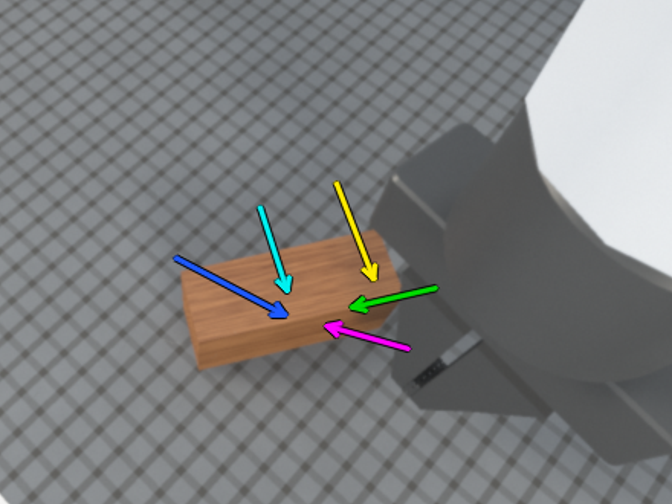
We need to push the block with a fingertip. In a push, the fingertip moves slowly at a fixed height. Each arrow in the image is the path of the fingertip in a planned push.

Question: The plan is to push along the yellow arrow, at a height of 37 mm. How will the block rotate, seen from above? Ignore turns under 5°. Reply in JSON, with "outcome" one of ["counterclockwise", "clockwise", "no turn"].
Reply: {"outcome": "clockwise"}
